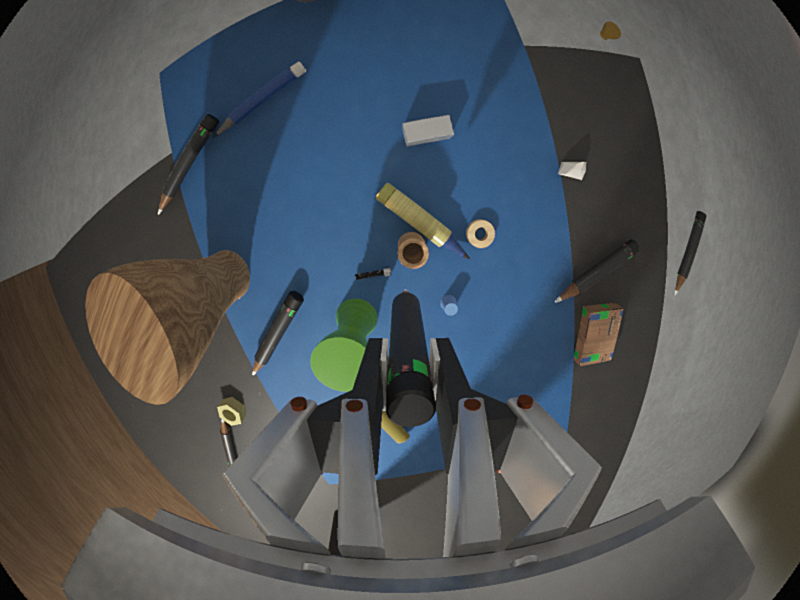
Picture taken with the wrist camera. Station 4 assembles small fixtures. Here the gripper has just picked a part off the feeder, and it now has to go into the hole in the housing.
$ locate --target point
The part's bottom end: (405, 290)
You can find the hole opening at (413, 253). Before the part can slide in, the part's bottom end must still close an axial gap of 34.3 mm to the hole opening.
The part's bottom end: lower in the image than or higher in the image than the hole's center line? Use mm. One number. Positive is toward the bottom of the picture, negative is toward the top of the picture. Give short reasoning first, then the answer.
Leading end at (405, 290), hole at (413, 253)
Gap along the axis ≈ 34.3 mm
Pushed straight in, it lands at (404, 275)
Its miss has a component of 22.0 px toward the bottom of the picture
Scale that way ≈ 1.26 px/mm
Offset = 22.0 / 1.26 = 17.5 mm
Final answer: 17.5

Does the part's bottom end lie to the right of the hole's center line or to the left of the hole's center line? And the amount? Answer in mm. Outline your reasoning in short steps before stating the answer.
Leading end at (405, 290), hole at (413, 253)
Gap along the axis ≈ 34.3 mm
Pushed straight in, it lands at (404, 275)
Its miss has a component of 8.9 px to the left
Scale that way ≈ 1.3 px/mm
Offset = 8.9 / 1.3 = 6.8 mm
Final answer: left, 6.8 mm
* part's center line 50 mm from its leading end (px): (406, 322)
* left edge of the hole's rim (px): (402, 253)
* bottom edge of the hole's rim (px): (413, 264)
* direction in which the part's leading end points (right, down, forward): [0.00, -0.36, 0.93]
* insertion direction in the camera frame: [0.00, -0.36, 0.93]
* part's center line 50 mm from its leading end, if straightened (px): (407, 322)
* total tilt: 0°
